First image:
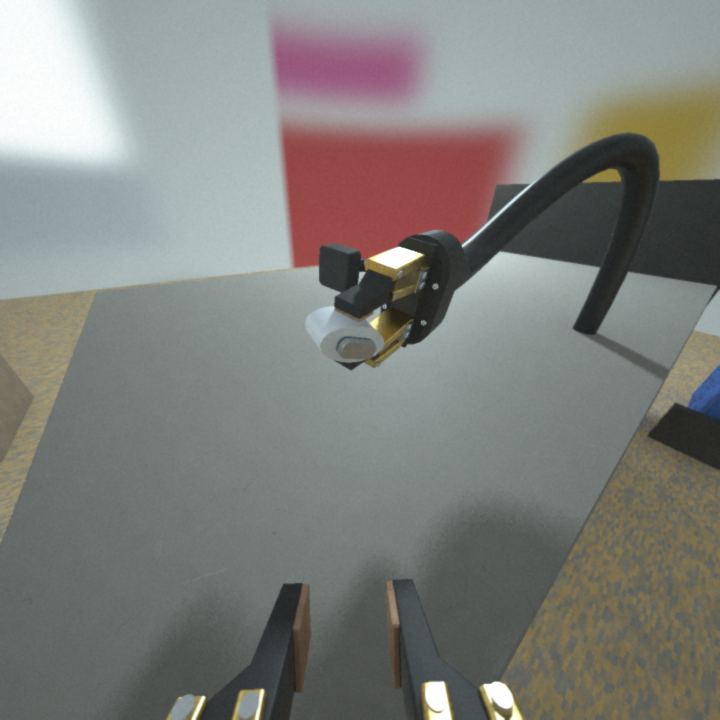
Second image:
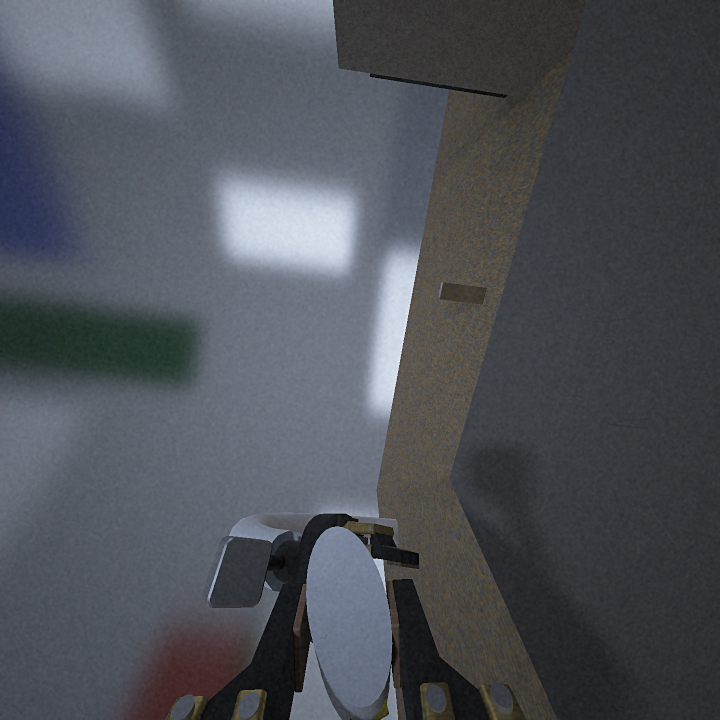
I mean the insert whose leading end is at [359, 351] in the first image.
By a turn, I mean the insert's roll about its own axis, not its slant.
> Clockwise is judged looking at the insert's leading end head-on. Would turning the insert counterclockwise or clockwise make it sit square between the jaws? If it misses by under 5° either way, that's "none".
counterclockwise
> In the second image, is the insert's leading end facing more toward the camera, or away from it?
away
